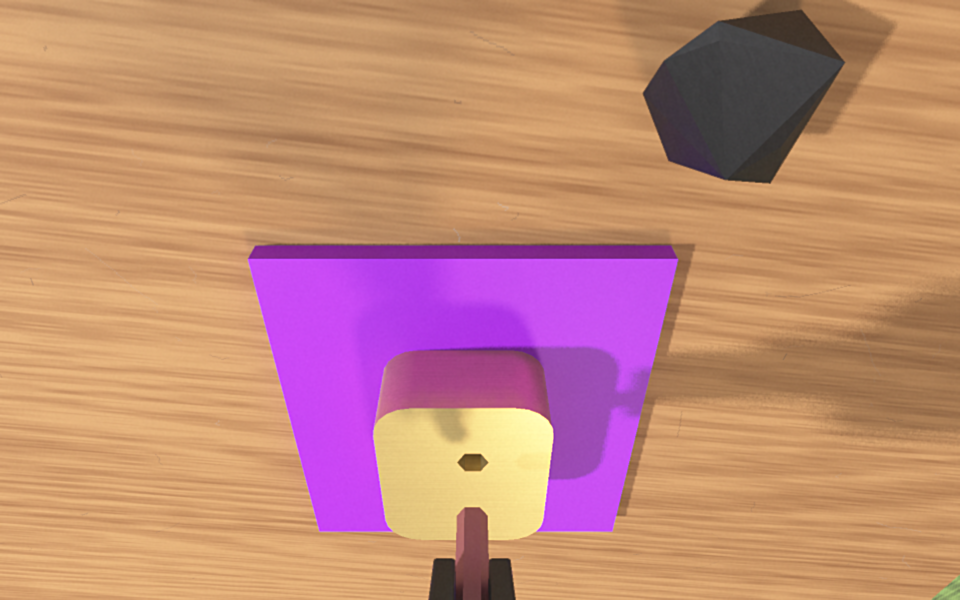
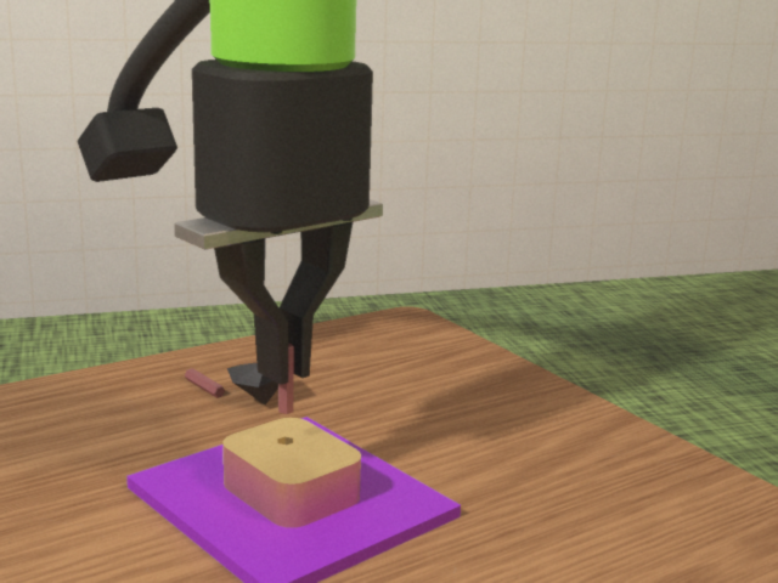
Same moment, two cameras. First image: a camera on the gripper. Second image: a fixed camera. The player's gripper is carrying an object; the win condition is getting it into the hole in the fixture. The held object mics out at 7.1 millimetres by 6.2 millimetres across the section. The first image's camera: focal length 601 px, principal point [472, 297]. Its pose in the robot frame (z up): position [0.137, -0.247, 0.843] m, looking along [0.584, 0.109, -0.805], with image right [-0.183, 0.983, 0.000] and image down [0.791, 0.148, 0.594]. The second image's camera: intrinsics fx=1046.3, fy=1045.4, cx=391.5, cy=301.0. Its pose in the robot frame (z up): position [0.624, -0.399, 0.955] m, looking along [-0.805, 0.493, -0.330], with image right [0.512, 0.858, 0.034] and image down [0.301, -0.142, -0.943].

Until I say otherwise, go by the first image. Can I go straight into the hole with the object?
Yes. It's lined up and straight, so slide it straight in.
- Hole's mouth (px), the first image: [472, 462]
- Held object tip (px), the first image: [472, 513]
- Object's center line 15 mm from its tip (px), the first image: [472, 576]
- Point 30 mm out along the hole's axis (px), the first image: [472, 580]
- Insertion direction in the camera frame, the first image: [0.00, -0.59, 0.80]
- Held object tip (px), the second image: [285, 411]
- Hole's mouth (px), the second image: [285, 440]
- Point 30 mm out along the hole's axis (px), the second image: [285, 376]
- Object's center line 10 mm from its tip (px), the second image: [285, 390]
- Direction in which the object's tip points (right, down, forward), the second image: [-0.03, 0.94, 0.33]
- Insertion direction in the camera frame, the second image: [-0.03, 0.94, 0.33]
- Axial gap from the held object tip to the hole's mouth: 14.1 mm
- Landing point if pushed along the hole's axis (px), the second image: [285, 441]
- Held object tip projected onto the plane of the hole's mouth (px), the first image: [472, 463]

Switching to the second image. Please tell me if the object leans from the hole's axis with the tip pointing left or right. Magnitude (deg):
0 deg
